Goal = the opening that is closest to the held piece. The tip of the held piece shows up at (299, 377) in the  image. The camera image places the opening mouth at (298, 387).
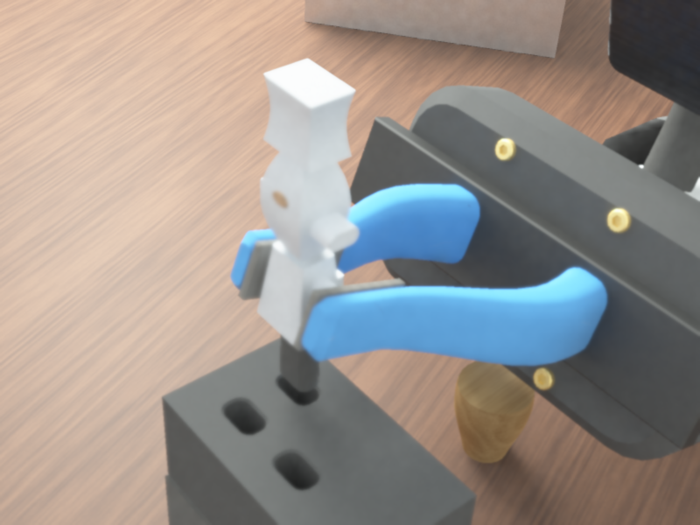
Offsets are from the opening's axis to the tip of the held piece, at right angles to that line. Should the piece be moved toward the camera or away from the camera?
away from the camera

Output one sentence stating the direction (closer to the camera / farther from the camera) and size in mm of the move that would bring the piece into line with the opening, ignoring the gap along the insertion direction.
Move it 1.5 mm farther from the camera.
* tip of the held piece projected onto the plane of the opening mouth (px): (298, 392)
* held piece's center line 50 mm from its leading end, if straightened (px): (306, 169)
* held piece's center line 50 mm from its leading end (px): (306, 169)
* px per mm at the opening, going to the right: 4.9

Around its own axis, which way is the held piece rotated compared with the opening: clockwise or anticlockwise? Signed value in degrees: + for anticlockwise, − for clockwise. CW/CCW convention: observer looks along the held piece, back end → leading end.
0
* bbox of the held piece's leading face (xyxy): [280, 363, 317, 391]
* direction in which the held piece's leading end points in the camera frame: [-0.05, 0.77, 0.63]
